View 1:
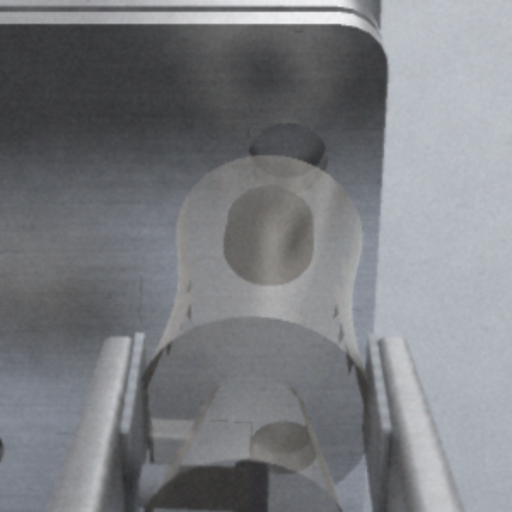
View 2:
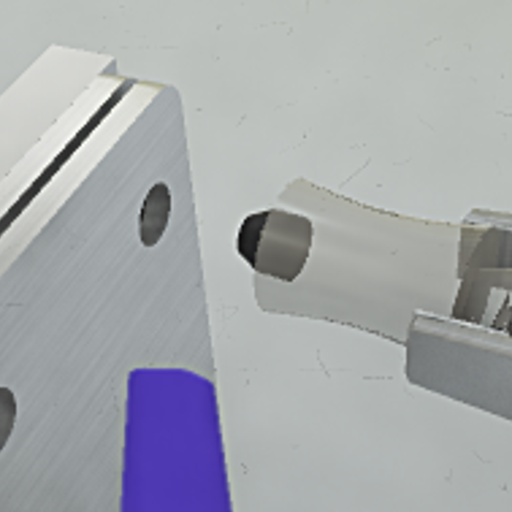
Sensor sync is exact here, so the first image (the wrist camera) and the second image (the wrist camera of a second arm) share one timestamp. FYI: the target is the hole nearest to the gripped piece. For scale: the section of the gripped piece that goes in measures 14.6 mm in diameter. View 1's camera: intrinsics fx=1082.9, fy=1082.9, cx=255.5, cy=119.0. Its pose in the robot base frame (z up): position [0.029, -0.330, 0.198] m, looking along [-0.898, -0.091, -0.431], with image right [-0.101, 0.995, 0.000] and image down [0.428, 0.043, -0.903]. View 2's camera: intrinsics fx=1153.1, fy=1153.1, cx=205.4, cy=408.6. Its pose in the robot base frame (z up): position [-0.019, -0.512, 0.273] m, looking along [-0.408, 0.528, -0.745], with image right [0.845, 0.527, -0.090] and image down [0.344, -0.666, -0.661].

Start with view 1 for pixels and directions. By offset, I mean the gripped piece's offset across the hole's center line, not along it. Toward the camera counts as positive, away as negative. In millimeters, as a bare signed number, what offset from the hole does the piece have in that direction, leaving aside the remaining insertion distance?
4.2
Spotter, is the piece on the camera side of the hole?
Yes
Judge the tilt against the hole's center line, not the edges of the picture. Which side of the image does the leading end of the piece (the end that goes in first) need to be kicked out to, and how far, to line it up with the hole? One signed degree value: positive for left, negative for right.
3.0°
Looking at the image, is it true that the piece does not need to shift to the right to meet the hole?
No
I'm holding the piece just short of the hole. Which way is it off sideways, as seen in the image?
Left.
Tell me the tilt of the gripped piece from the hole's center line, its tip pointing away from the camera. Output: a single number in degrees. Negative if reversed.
0.7
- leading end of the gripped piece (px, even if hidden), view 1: [271, 208]
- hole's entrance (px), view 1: [287, 159]
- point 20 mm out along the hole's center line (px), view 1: [290, 211]
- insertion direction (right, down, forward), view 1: [0.00, -0.43, 0.90]
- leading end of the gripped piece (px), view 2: [246, 235]
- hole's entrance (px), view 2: [155, 214]
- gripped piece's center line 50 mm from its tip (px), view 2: [458, 294]
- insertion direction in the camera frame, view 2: [-0.89, -0.28, 0.35]
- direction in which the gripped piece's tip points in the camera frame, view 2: [-0.87, -0.31, 0.39]
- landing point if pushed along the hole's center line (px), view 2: [145, 210]
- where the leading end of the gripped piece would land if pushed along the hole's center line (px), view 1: [269, 140]
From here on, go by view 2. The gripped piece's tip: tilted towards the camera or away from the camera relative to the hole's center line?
away
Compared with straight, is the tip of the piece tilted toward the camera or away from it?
The tip is tilted 2.5° away from the camera.
